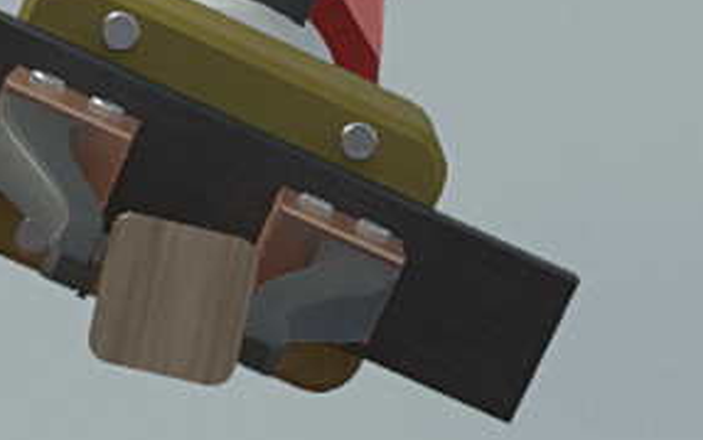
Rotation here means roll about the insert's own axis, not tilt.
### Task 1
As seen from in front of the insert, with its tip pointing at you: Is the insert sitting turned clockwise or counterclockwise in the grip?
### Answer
Counterclockwise
